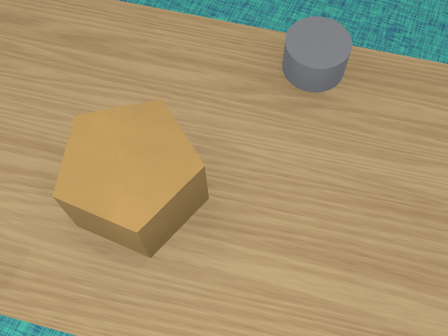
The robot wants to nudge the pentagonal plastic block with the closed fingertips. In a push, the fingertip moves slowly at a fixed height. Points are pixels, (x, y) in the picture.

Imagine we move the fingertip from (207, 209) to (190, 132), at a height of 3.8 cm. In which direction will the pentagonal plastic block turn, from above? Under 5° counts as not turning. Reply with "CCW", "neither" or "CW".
CCW
